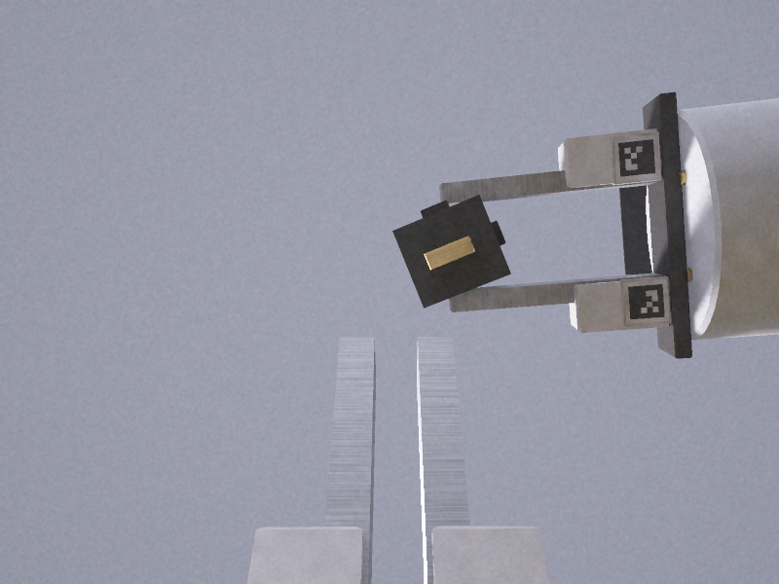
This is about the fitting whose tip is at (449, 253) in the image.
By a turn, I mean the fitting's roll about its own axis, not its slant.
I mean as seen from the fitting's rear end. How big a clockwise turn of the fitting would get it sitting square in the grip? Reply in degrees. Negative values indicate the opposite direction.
-16.9

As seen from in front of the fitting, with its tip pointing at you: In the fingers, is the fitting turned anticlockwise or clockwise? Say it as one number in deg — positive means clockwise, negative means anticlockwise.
-16.9
